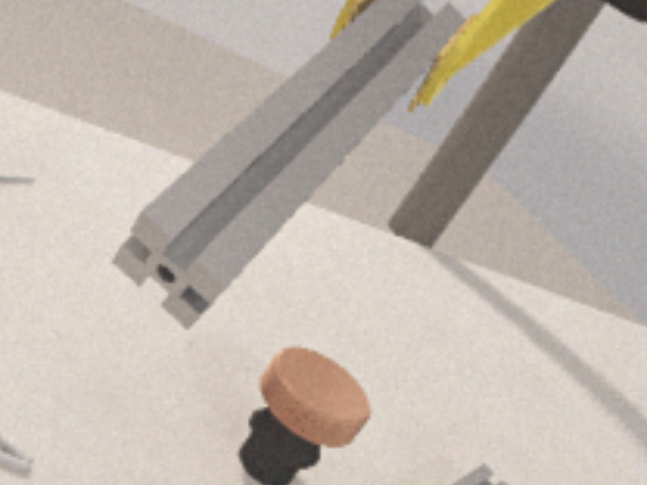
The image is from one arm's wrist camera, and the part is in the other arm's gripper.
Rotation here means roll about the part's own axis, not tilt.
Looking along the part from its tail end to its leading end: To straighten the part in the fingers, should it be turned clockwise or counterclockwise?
Clockwise
